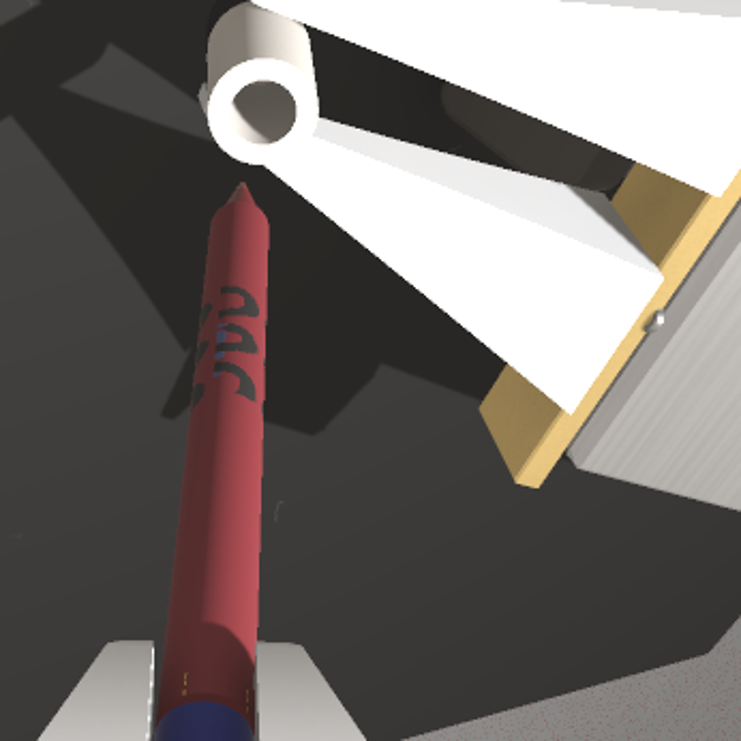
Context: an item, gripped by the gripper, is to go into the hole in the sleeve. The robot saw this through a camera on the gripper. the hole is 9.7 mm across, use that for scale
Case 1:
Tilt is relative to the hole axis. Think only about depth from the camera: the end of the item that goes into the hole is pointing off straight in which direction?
Away from the camera

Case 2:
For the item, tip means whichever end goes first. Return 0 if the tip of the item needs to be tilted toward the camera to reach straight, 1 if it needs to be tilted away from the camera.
0

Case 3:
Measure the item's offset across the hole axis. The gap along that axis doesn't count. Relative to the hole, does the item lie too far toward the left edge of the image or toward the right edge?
It lies too far toward the left edge.

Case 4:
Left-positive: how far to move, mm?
-3.4 mm

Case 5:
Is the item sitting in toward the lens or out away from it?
in

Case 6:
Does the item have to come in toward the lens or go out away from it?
out

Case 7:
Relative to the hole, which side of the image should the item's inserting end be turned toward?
Left

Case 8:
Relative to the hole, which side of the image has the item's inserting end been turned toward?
Right

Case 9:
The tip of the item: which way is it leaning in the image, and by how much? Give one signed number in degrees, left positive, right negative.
-2°
